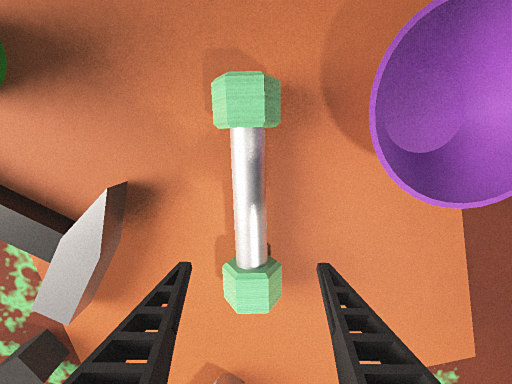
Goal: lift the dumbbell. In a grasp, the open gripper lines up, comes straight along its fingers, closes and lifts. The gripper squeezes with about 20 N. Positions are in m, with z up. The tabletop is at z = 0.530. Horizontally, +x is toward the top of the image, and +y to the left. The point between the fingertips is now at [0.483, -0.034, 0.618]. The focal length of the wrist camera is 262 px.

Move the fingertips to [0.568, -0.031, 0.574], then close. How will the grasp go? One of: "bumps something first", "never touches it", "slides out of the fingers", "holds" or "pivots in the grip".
never touches it
